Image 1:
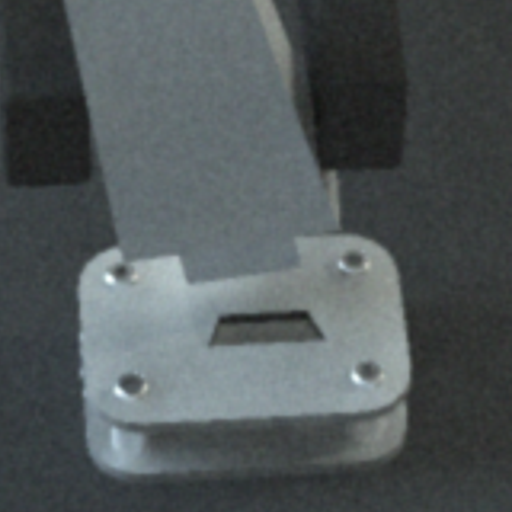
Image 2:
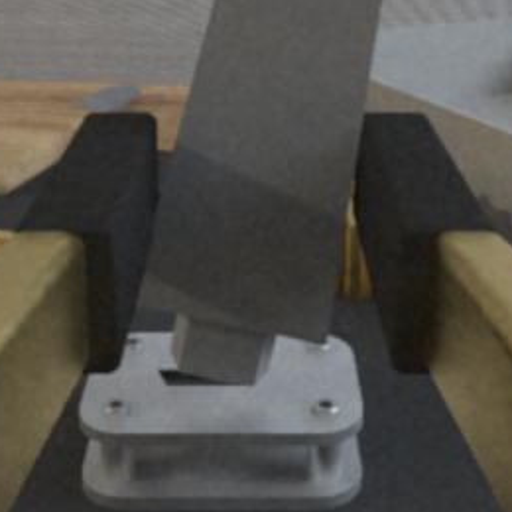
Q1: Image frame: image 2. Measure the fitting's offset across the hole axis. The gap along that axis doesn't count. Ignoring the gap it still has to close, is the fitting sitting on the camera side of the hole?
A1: Yes

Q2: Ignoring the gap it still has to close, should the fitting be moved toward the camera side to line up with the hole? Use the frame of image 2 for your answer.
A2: No

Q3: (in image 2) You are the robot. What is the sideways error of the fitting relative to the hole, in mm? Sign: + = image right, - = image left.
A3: +1.8 mm

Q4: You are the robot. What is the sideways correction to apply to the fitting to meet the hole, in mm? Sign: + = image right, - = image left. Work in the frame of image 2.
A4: -1.8 mm

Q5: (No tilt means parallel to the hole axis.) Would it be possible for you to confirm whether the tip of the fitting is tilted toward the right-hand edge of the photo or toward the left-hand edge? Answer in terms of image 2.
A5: It is tilted toward the left-hand edge.

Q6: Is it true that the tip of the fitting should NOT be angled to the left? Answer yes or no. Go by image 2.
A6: yes

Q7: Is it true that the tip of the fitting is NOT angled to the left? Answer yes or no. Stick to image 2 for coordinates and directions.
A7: no
